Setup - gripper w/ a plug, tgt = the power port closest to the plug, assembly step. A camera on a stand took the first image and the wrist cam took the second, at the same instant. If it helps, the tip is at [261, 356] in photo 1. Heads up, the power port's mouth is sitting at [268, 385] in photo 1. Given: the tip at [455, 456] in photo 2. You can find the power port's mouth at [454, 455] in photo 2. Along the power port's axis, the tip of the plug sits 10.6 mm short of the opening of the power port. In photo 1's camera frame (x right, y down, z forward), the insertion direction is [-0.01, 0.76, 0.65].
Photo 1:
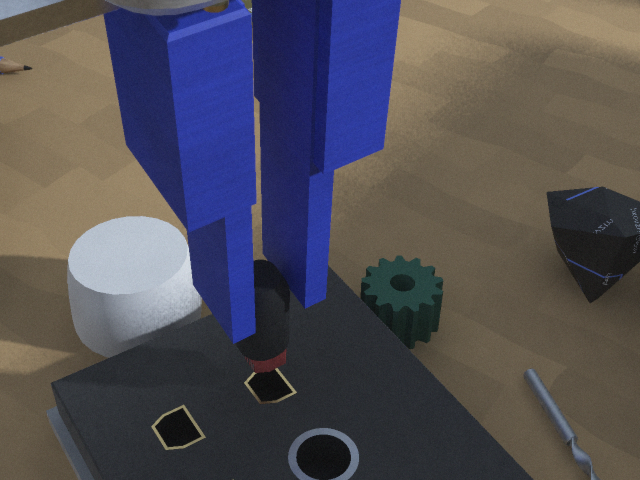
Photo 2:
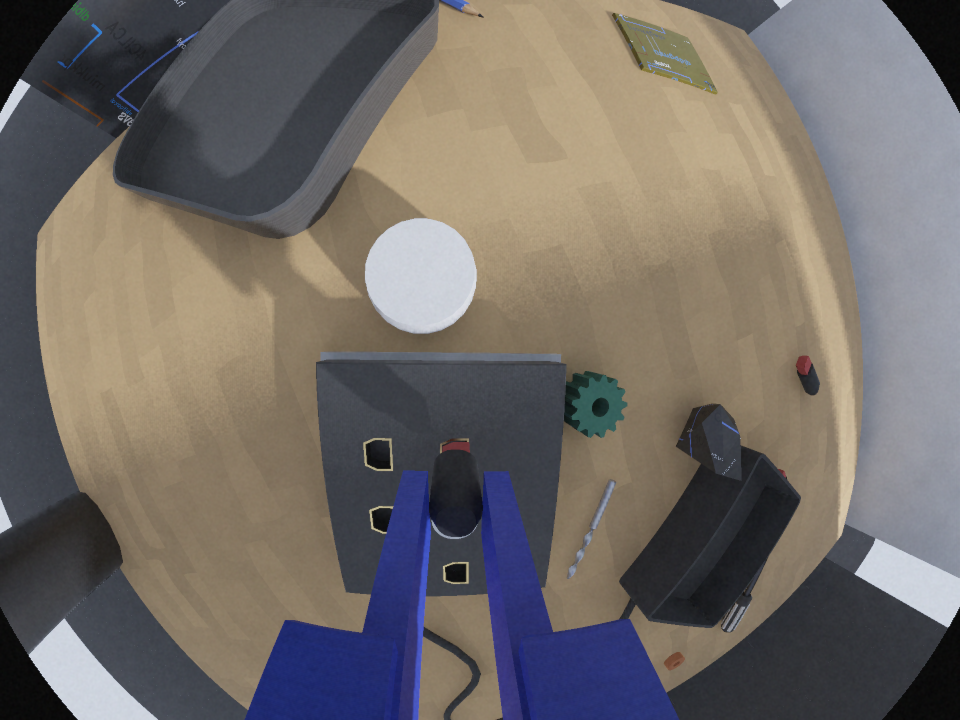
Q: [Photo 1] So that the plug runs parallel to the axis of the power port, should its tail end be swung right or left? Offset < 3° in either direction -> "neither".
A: neither

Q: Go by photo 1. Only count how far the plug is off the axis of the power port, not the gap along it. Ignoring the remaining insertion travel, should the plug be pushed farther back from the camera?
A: No.

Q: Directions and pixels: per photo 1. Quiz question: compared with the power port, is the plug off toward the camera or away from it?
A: Away from it

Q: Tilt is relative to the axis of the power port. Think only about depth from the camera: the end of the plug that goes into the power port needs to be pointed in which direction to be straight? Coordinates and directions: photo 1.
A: Toward the camera

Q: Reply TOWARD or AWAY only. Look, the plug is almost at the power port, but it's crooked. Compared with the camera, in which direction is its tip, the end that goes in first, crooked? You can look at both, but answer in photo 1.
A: AWAY
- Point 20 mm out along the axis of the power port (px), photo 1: [266, 342]
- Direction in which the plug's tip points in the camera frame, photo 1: [-0.03, 0.65, 0.76]
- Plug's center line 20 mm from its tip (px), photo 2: [455, 484]
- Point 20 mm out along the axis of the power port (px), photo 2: [457, 474]
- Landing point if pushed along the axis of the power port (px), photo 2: [454, 447]
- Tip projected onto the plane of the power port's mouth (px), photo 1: [262, 378]
